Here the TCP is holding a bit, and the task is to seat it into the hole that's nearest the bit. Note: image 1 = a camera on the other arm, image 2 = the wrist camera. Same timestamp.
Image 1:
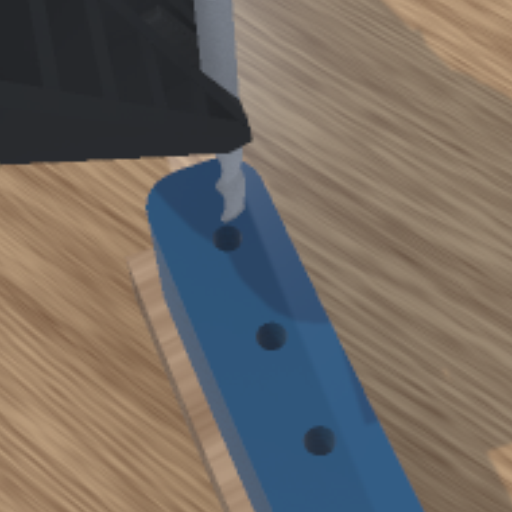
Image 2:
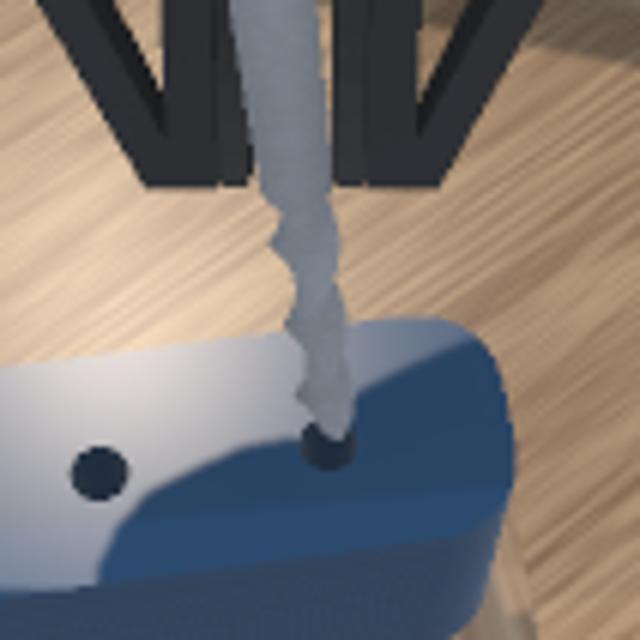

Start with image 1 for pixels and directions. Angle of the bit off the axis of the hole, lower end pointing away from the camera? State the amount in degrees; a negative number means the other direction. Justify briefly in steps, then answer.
Lower end at [232, 211]
50 mm back along its center line: [218, 56]
If it were straight, that would be at [218, 37]
The difference has a component of 18.5 px towards the camera
At about 5.73 px/mm, that's 18.5 / 5.73 = 3.2 mm
Its upper end leans asin(3.2 / 50) = 4° that way, so its lower end points away from the camera
Answer: 4
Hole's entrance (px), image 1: [227, 238]
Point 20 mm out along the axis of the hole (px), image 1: [221, 181]
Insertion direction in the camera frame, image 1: [-0.01, 0.66, 0.75]
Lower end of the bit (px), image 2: [327, 415]
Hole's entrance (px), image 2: [328, 443]
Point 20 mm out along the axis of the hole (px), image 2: [331, 347]
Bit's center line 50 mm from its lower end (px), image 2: [283, 79]
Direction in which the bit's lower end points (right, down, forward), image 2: [0.06, 0.39, 0.92]
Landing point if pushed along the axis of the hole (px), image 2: [326, 458]
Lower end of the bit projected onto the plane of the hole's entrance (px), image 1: [235, 237]
